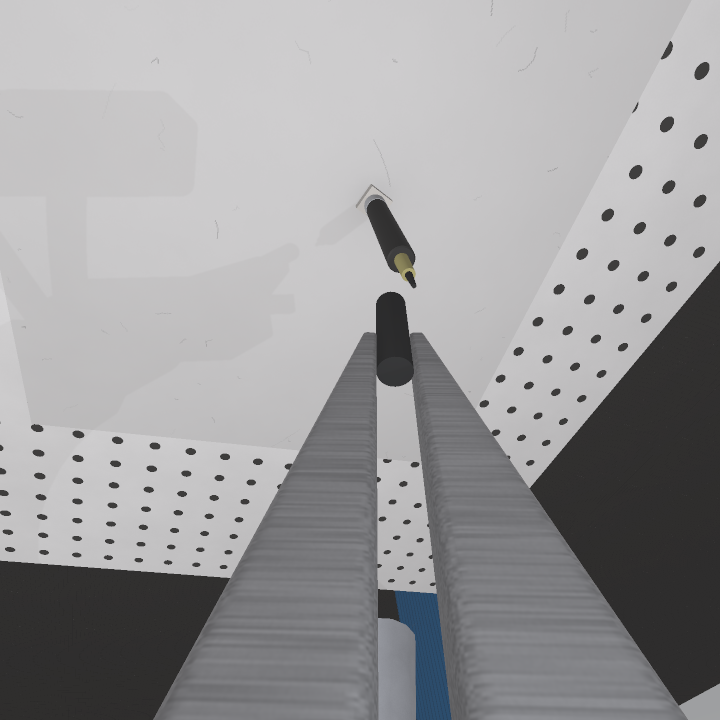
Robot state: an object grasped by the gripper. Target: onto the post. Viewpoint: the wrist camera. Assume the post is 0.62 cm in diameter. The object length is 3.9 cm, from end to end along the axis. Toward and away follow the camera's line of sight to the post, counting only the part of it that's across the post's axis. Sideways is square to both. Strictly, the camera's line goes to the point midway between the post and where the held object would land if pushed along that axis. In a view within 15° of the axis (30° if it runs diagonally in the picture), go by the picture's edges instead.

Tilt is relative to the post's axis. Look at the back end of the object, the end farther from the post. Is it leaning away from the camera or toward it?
Toward it
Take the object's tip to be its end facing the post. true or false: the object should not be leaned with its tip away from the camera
true
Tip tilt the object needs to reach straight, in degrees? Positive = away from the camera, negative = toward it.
-3°
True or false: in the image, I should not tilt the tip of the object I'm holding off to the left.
False
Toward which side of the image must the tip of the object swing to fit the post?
Left
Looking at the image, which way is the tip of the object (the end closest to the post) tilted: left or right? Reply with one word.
right
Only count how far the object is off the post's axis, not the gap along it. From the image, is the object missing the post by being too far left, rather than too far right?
Yes
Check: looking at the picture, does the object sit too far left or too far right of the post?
Too far left
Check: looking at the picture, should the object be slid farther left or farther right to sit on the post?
Farther right
